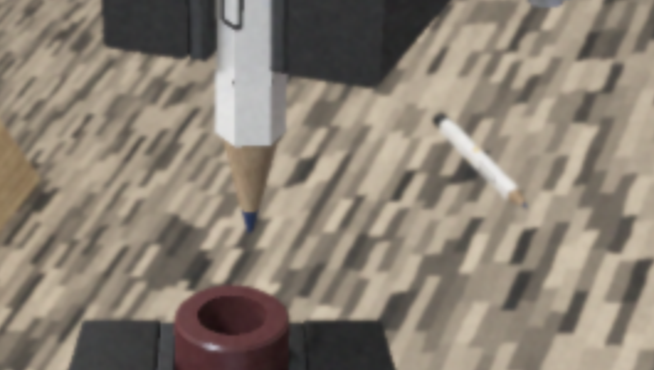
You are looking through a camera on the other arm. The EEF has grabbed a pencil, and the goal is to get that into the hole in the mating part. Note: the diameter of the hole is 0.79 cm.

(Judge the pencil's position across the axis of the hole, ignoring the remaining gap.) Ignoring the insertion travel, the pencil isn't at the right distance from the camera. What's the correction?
Bring it closer to the camera.
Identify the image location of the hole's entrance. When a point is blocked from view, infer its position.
(232, 314)
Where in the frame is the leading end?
(249, 231)
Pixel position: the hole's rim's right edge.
(267, 315)
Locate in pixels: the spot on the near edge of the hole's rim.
(231, 335)
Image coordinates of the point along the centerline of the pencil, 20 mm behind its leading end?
(251, 68)
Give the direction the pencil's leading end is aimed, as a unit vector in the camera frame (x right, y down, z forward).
[0.00, 0.84, 0.55]
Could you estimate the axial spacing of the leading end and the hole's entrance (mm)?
7.8 mm
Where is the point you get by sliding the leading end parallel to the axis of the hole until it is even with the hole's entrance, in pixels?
(249, 288)
